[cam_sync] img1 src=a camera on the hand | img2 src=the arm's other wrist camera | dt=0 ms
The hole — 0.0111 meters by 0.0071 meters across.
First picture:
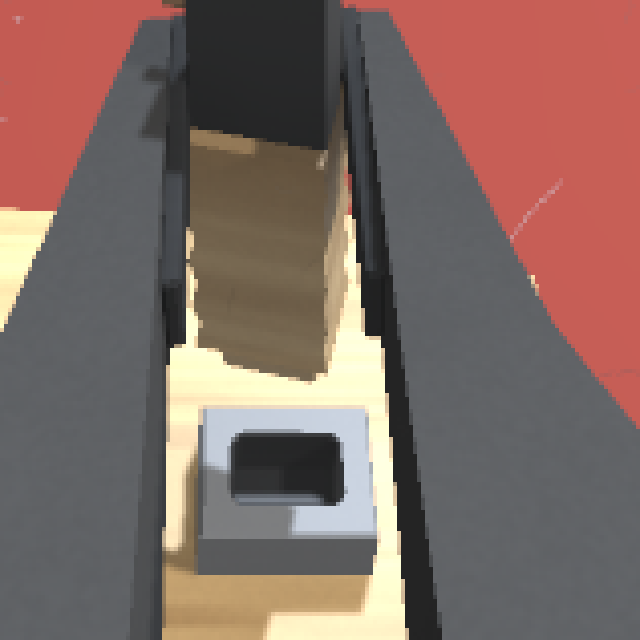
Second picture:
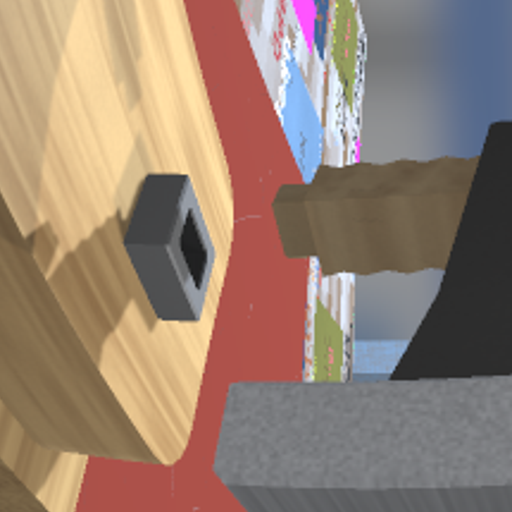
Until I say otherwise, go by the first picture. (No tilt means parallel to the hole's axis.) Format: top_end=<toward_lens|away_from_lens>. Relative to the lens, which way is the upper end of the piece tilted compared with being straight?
top_end=toward_lens
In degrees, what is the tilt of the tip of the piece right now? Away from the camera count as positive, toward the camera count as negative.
+2°
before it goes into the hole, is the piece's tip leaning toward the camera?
no
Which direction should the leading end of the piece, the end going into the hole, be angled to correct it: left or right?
left
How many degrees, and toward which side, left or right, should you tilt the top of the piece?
5 degrees, right
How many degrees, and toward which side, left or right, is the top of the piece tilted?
5 degrees, left
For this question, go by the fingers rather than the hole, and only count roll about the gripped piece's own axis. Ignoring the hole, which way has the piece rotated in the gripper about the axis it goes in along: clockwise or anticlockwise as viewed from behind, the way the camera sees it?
clockwise
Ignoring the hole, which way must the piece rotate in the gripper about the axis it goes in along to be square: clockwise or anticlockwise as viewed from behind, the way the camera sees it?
anticlockwise
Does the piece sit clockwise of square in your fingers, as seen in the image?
Yes
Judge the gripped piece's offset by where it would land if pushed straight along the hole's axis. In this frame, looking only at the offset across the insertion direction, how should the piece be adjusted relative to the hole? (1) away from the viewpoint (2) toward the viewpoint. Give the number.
2
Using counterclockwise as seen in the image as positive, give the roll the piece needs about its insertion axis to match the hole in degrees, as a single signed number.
16
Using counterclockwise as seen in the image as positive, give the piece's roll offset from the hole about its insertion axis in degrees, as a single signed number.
-16
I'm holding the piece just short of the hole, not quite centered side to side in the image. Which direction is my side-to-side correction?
Rightward.
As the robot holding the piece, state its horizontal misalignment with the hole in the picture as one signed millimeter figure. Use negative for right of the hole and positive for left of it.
+3 mm
